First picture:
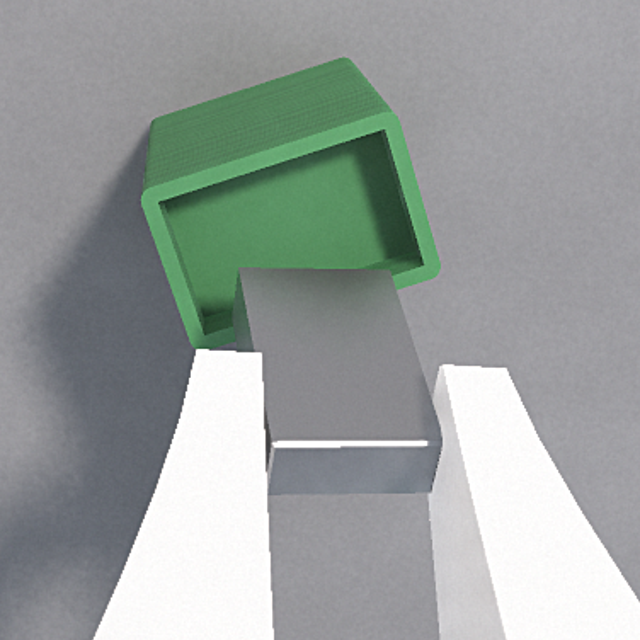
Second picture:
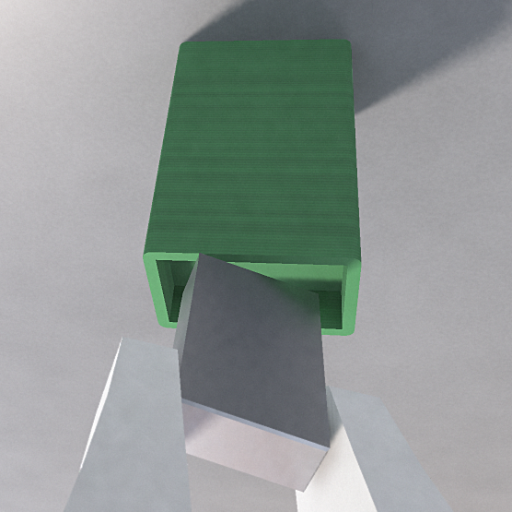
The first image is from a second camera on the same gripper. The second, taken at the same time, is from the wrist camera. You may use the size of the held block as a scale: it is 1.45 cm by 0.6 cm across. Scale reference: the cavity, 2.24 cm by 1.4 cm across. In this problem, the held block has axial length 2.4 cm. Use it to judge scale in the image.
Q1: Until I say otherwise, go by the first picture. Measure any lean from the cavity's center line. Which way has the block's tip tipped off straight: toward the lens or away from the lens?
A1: Toward the lens, by 21.8°.

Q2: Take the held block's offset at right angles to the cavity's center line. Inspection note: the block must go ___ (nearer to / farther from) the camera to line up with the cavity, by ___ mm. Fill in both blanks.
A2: Nearer to, 5.2 mm

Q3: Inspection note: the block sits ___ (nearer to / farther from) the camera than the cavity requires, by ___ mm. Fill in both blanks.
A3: Farther from, 5.2 mm

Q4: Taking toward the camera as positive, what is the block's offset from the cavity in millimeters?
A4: -5.2 mm

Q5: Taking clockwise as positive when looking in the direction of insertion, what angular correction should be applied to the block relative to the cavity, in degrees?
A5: -22.2°

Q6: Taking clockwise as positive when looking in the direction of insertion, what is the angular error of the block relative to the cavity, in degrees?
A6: 22.2°
